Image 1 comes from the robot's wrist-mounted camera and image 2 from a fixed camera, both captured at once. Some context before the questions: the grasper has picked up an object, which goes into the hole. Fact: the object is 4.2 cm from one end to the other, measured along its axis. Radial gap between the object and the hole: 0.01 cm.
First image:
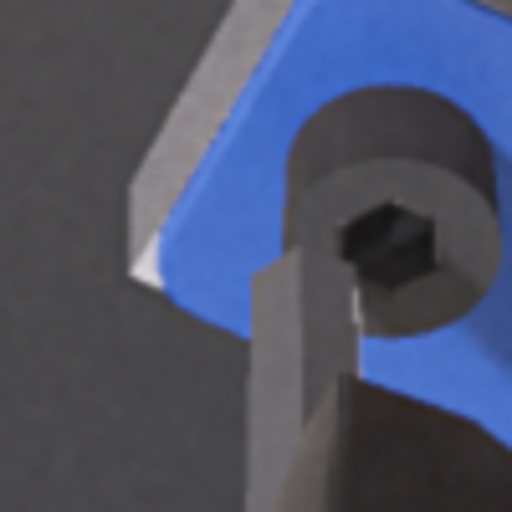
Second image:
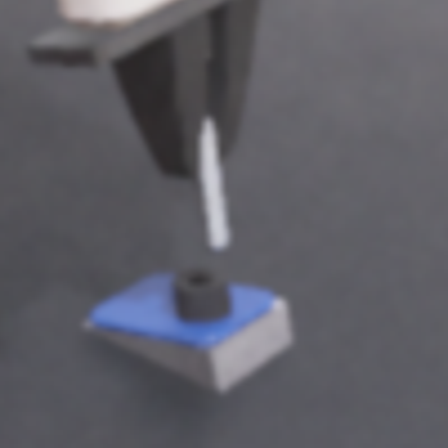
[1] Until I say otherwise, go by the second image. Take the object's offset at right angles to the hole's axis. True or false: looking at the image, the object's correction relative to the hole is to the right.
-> False
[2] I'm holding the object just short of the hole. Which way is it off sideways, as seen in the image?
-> Right.
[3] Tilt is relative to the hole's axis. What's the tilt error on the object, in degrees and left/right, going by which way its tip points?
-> 2° right
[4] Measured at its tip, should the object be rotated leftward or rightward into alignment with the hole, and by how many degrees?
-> Leftward, 2°
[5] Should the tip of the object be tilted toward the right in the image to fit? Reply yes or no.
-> no
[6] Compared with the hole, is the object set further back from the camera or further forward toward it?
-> Further forward
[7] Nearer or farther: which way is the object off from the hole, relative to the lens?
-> Nearer
